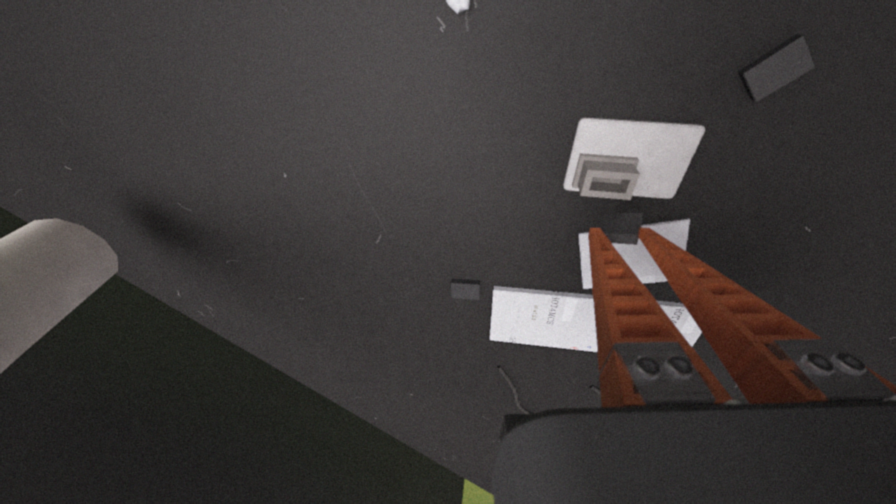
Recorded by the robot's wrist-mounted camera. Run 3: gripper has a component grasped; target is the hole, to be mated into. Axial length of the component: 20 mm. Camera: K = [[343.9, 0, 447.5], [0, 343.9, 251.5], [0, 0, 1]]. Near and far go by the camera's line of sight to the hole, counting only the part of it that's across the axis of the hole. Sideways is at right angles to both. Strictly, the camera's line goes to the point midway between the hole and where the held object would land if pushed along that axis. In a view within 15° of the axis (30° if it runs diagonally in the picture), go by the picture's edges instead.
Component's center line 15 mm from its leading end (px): [619, 232]

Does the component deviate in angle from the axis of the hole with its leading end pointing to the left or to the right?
Right

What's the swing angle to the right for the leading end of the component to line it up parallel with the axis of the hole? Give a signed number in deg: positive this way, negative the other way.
-16.1

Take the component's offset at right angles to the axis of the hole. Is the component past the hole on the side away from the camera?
Yes

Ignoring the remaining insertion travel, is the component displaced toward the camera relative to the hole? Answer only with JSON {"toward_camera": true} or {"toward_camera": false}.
{"toward_camera": false}

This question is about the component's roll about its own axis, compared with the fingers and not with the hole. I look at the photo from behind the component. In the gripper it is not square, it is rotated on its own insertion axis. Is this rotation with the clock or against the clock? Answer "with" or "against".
against
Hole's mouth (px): [609, 185]
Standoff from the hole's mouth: 17 mm

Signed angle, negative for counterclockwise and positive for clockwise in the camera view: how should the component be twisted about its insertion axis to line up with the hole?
15.9°

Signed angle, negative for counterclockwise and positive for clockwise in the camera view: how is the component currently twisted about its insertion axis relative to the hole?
-15.9°
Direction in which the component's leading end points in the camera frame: [0.50, -0.51, 0.70]

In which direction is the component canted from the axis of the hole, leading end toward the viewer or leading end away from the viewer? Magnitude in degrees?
Away, 13.6°

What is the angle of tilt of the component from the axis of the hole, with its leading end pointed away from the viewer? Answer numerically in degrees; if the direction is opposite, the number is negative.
+13.6
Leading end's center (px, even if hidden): [624, 217]
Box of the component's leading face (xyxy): [607, 212, 641, 221]
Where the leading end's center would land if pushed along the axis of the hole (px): [615, 198]
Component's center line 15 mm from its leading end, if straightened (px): [632, 236]
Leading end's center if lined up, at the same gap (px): [617, 202]
